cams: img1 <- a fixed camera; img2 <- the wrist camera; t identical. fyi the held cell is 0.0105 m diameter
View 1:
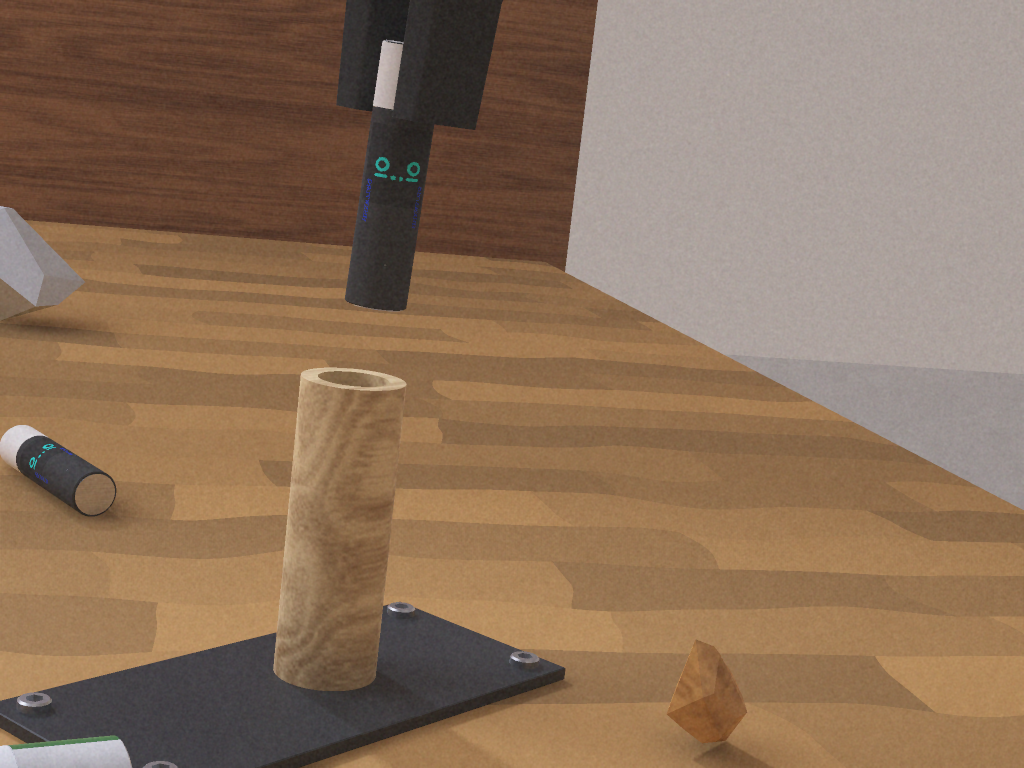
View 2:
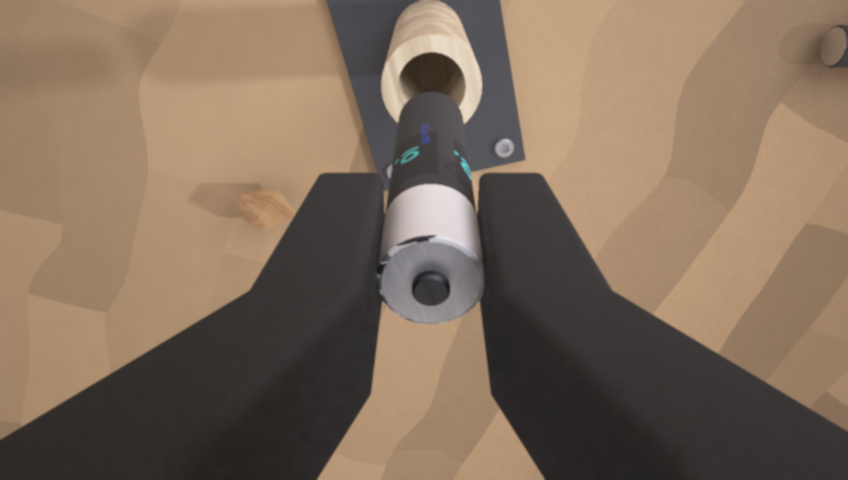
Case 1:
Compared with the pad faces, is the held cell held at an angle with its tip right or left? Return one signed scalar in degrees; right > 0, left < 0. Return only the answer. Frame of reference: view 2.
0.0

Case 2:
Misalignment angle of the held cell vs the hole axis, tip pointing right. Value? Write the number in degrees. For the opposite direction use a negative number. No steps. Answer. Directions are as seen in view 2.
0.7

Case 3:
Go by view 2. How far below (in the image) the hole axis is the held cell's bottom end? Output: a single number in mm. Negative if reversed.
3

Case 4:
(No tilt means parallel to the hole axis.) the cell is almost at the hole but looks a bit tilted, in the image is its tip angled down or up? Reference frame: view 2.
its tip is angled up.

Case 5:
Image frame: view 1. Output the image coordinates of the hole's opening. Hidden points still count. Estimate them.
[353, 378]

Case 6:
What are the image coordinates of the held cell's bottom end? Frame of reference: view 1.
[375, 305]

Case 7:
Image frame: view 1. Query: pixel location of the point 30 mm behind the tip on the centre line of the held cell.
[401, 129]

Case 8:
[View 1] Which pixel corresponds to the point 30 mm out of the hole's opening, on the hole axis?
[371, 203]

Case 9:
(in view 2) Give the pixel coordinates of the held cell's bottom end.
[430, 123]

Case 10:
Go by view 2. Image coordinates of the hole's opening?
[431, 87]

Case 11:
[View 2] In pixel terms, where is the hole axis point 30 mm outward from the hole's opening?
[434, 143]

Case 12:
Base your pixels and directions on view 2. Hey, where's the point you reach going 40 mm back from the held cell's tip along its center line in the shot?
[430, 261]

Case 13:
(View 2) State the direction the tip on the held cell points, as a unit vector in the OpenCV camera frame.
[0.00, -0.52, 0.85]

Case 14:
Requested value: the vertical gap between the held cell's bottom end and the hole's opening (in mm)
13 mm

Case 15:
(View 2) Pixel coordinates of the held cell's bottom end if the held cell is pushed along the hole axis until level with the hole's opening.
[430, 101]

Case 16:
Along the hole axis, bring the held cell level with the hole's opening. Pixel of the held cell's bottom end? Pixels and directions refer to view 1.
[367, 378]

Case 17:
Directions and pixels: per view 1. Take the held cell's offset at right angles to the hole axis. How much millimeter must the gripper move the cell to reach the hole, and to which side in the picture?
2 mm to the left

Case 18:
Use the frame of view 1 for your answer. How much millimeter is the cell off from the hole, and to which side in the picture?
2 mm to the right
